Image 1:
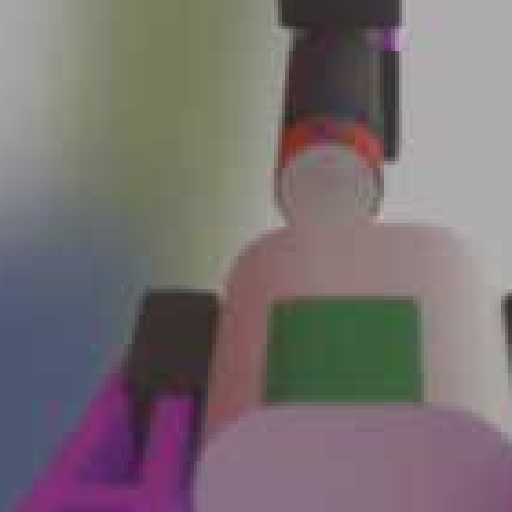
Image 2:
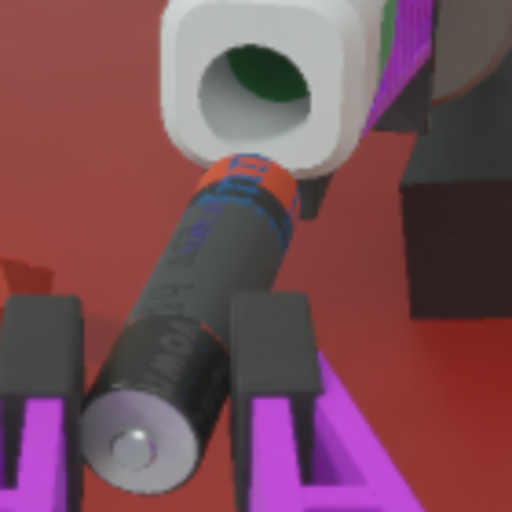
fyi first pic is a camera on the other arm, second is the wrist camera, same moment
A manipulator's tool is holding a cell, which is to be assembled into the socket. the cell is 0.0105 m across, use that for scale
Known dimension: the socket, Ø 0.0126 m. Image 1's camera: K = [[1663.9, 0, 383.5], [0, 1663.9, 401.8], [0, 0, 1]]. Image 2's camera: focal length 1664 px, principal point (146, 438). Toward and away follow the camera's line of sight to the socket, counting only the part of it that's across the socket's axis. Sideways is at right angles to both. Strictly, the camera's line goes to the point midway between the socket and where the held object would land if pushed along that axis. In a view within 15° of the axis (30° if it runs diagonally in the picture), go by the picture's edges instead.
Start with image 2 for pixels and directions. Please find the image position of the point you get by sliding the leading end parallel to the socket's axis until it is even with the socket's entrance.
(289, 116)

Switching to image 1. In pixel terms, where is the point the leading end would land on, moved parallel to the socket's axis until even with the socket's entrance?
(323, 295)

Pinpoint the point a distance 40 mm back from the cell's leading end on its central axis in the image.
(334, 47)

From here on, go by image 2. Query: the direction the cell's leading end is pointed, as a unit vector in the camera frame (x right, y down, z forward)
[0.25, -0.54, 0.80]

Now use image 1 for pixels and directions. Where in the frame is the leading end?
(328, 190)

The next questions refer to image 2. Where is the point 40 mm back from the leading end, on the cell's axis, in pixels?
(149, 415)

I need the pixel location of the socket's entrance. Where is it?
(254, 99)

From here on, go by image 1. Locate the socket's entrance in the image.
(343, 336)

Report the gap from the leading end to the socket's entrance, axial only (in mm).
21.3 mm

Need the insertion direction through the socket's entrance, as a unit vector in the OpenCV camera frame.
[0.01, 0.52, -0.85]

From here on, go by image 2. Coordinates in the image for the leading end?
(250, 200)
